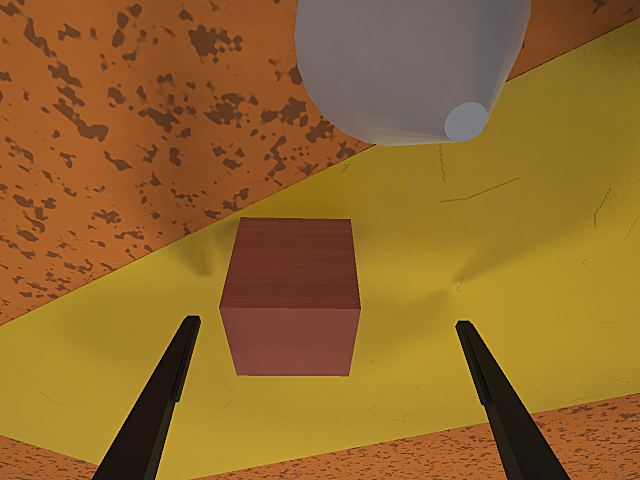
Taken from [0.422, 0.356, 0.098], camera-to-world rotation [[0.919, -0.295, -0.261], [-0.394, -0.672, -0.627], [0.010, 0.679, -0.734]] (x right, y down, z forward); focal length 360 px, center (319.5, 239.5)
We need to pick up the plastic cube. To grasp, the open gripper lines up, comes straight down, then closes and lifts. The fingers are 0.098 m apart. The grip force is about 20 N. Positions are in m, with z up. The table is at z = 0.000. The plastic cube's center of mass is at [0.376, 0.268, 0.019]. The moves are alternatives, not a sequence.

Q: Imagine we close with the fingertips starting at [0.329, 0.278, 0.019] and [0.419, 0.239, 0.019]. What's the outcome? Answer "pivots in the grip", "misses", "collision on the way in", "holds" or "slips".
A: holds

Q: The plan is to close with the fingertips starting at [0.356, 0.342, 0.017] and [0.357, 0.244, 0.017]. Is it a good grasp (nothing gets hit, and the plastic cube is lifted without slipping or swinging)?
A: No

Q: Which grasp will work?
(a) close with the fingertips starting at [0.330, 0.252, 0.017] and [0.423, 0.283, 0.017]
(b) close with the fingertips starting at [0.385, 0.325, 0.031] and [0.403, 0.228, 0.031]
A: (a)

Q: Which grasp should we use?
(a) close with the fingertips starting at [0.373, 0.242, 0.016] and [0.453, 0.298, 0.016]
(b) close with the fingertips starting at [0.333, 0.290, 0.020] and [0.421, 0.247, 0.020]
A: (b)

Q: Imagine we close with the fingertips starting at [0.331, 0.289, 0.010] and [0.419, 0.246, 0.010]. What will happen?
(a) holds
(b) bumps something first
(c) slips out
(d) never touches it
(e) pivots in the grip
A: a

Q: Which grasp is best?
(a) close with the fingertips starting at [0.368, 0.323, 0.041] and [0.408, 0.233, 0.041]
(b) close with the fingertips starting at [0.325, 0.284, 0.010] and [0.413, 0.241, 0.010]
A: (b)

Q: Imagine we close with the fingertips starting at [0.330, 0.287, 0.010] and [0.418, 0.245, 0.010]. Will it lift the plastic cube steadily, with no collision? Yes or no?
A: Yes
